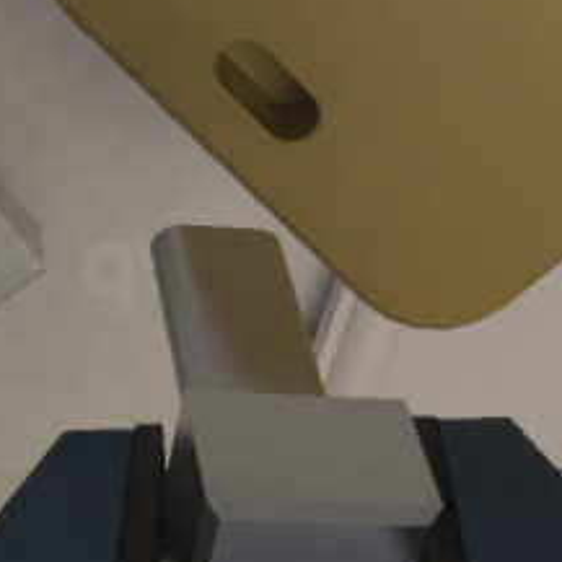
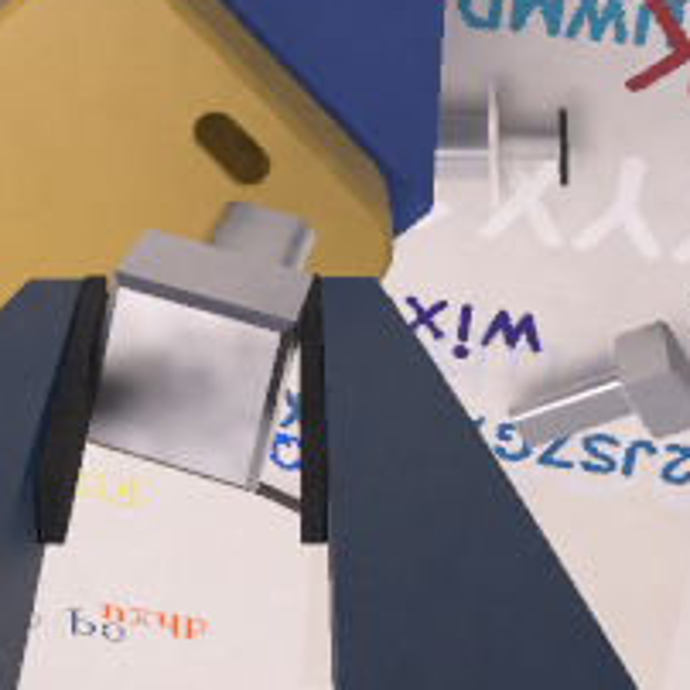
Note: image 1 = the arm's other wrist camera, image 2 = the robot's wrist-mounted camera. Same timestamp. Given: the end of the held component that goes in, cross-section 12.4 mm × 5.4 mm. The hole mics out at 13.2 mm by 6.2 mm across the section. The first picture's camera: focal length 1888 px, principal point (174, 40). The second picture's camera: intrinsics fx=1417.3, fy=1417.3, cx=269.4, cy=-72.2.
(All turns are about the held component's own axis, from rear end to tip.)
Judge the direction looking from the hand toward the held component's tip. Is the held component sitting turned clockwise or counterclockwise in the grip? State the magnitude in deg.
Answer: 13.2° clockwise

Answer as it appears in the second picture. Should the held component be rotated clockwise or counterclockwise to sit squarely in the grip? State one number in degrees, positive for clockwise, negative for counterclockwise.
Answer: -13.2

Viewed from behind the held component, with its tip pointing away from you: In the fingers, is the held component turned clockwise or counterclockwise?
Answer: clockwise

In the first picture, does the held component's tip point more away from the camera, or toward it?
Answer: away

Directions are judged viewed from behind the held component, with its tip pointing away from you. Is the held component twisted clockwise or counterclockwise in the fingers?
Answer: clockwise
